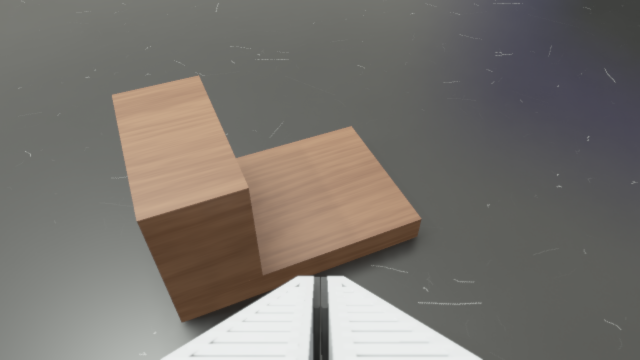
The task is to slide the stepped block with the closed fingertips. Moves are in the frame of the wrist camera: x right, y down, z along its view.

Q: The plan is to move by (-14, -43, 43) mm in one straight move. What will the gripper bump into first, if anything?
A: The stepped block

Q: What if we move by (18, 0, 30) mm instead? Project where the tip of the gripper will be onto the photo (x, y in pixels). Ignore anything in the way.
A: (376, 283)
